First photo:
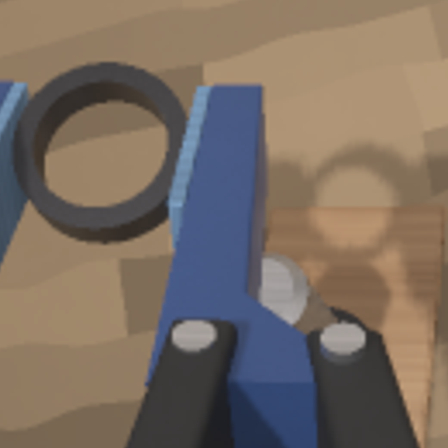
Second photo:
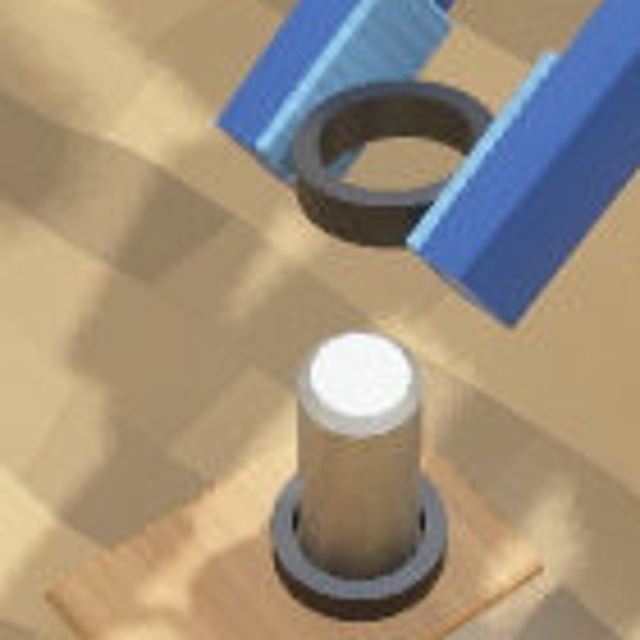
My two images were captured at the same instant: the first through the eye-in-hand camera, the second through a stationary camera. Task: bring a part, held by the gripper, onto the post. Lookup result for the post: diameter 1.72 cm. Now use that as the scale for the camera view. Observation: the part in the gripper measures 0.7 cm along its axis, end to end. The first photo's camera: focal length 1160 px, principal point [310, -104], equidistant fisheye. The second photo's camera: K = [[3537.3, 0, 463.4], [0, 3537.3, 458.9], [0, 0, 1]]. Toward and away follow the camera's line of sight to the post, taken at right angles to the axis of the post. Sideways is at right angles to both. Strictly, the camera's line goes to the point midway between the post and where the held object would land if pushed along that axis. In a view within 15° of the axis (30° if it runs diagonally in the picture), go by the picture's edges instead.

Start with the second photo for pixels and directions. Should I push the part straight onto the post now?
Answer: No. Swing the part's upper end 4.2° right and 14.5° to the near side, pivoting on its bottom. Move the part 4.6 mm left and 4.8 mm to the far side. Then push it straight on.

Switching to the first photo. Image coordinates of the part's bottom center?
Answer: [109, 161]

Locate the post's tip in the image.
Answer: [257, 291]

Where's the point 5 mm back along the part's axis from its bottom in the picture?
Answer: [101, 147]

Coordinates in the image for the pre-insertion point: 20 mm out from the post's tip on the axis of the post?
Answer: [218, 243]

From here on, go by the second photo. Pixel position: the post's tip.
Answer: [360, 374]

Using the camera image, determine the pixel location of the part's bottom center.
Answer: [399, 185]

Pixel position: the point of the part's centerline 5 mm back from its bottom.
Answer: [396, 152]

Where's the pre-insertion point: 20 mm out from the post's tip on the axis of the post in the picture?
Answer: [361, 287]

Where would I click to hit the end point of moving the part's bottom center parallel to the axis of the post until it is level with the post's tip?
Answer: [394, 405]

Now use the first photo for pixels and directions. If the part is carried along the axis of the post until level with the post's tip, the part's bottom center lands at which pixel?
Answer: [221, 294]

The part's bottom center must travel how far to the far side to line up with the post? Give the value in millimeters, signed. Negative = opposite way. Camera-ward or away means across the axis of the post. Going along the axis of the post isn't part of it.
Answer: -4.3

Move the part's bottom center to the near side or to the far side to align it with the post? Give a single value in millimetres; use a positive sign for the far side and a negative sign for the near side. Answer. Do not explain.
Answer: -4.3
